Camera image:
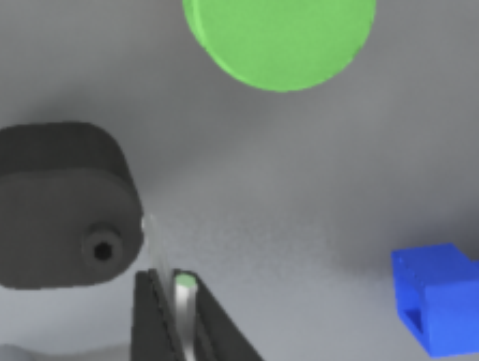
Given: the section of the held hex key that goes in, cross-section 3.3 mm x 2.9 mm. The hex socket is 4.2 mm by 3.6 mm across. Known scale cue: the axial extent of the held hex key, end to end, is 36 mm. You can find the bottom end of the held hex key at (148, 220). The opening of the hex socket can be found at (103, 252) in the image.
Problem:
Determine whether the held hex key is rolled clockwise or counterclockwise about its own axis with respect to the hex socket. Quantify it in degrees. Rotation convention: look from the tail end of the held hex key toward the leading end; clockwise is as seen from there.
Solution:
Can't tell exactly from this view: somewhere between 20° clockwise and 11° counterclockwise. A closer look or another angle would help.
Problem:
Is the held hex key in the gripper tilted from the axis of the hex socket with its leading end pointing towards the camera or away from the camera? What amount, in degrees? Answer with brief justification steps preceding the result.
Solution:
Leading end at (148, 220)
20 mm back along its center line: (166, 289)
If it were straight, that would be at (169, 276)
The difference has a component of 12.0 px away from the camera
At about 5.72 px/mm, that's 12.0 / 5.72 = 2.1 mm
Its tail end leans asin(2.1 / 20) = 6° that way, so its leading end points towards the camera
Final answer: Towards, 6°
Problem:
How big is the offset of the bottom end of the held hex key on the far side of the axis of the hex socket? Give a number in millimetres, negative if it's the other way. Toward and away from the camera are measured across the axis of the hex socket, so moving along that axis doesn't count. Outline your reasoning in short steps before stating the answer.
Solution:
Leading end at (148, 220), hex socket at (103, 252)
Gap along the axis ≈ 1.8 mm
Pushed straight in, it lands at (147, 215)
Its miss has a component of 22.4 px towards the camera
Scale that way ≈ 4.97 px/mm
Offset = 22.4 / 4.97 = 4.5 mm
Final answer: -4.5
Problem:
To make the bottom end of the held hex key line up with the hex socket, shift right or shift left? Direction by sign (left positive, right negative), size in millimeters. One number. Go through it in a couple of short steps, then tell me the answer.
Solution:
Leading end at (148, 220), hex socket at (103, 252)
Gap along the axis ≈ 1.8 mm
Pushed straight in, it lands at (147, 215)
Its miss has a component of 52.0 px right
Scale that way ≈ 5.07 px/mm
Offset = 52.0 / 5.07 = 10.3 mm
Final answer: 10.3
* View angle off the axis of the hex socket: 28°
